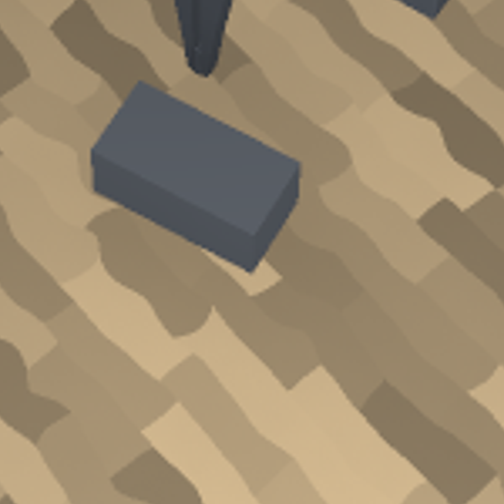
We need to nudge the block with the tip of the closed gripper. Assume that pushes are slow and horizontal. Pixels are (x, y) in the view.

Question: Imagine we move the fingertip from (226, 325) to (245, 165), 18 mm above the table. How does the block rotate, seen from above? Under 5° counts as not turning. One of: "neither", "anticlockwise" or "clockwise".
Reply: anticlockwise
